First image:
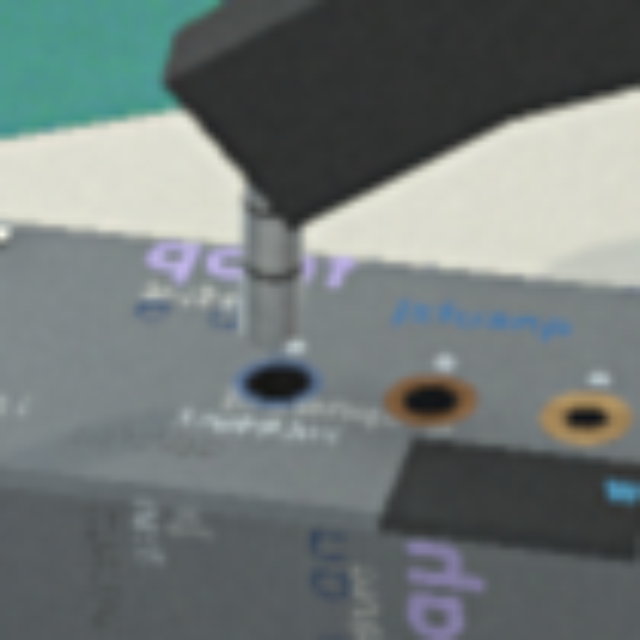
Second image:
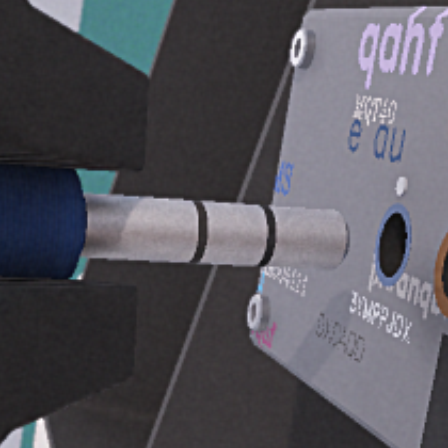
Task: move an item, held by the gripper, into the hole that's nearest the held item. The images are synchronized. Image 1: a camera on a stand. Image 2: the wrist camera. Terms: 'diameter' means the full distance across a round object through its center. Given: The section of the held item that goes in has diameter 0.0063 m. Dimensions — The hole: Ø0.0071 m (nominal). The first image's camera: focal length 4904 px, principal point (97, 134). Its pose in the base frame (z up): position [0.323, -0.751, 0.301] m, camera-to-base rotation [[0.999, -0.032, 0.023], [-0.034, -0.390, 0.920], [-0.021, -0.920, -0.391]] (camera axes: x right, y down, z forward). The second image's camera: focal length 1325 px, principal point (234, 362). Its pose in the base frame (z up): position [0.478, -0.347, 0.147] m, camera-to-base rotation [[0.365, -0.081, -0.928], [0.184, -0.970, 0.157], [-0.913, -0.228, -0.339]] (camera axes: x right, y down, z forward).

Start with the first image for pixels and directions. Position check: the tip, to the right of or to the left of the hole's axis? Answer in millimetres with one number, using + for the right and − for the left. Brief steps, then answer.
Tip at (270, 335), hole at (278, 383)
Gap along the axis ≈ 5.9 mm
Pushed straight in, it lands at (272, 384)
Its miss has a component of 5.6 px to the left
Scale that way ≈ 9.99 px/mm
Offset = 5.6 / 9.99 = 0.6 mm
So: -0.6
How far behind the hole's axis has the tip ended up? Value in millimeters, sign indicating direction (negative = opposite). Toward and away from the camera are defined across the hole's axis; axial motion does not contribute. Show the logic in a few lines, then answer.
The first image: tip at (270, 335), hole at (278, 383)
The second image: tip at (340, 240), hole at (392, 245)
Let g be the gap along the axis, d the offset away from the first image's camera, and s the offset to the right in the first image
s ≈ -0.6 mm
In the first image it looks 4.8 mm out along the axis: 0.83 g + 0.56 d = 4.8
In the second image it looks 0.3 mm across the axis (down is positive): -0.98 d - 0.18 s = 0.3
Solving: g = 5.9 mm, d = -0.2 mm
So: -0.2
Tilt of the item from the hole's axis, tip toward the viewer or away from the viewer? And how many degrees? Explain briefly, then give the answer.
If it were straight, the item would be seen about 57° from end-on
It's seen about 53° from end-on
Its rear end leans 57 - 53 = 4° toward the viewer, so its tip points away from the viewer
So: away, 4°
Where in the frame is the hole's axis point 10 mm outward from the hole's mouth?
(273, 299)
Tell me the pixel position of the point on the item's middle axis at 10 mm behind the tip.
(272, 254)
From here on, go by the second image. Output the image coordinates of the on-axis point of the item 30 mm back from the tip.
(68, 224)
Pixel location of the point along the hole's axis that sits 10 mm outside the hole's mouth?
(307, 233)
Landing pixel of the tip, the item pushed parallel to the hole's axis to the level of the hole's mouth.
(390, 247)
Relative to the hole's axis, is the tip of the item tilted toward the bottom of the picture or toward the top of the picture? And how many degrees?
up, 4°
